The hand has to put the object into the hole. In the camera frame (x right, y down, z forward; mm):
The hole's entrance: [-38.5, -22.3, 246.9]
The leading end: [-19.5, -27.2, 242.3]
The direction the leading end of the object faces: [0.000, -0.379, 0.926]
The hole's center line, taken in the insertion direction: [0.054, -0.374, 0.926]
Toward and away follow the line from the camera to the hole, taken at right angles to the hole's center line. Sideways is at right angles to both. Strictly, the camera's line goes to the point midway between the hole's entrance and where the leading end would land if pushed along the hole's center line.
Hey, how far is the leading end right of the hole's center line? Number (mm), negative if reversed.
13
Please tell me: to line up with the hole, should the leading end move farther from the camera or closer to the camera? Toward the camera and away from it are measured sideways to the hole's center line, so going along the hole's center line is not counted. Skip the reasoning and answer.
Farther
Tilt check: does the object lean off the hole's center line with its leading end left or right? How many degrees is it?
Left, 3°
